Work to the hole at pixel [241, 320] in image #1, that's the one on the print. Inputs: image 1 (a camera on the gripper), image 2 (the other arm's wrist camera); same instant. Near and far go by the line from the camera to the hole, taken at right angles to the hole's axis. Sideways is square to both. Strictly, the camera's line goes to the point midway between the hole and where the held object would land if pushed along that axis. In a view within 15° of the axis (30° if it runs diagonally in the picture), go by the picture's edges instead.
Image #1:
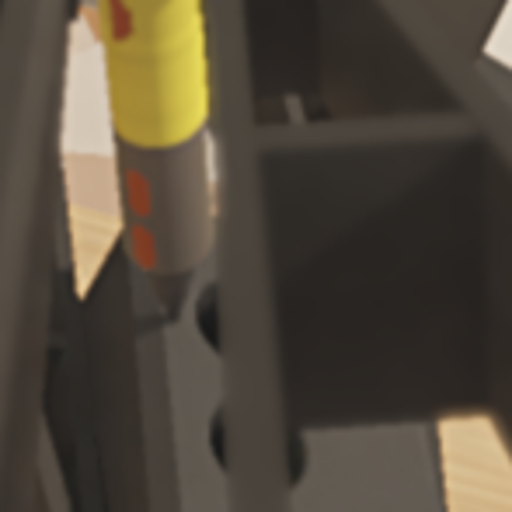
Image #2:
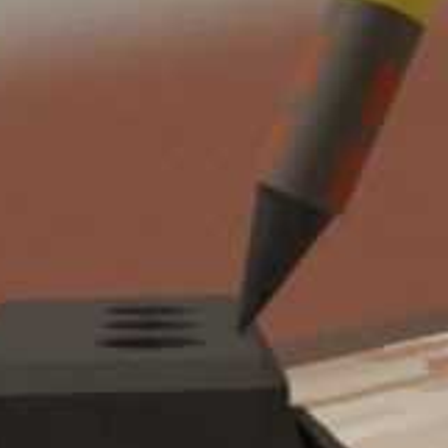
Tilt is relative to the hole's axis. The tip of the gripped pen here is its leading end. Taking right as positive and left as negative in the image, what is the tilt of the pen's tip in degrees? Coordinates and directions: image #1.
21°
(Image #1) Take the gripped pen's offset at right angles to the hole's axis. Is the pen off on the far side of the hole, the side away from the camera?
No
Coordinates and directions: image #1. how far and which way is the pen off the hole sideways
4.9 mm left
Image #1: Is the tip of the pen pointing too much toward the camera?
No
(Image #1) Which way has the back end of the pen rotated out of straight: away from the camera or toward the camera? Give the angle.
Toward the camera, 13°
